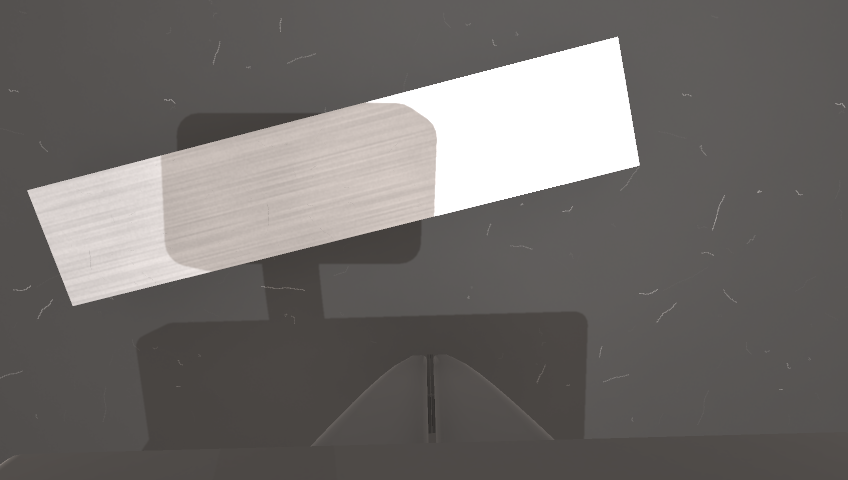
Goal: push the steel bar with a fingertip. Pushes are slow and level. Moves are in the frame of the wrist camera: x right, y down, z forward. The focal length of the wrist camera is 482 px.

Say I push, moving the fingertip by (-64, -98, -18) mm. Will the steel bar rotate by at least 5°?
Yes.

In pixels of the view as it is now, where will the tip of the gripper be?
(211, 52)

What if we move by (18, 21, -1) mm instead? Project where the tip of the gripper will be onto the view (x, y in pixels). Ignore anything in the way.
(484, 436)
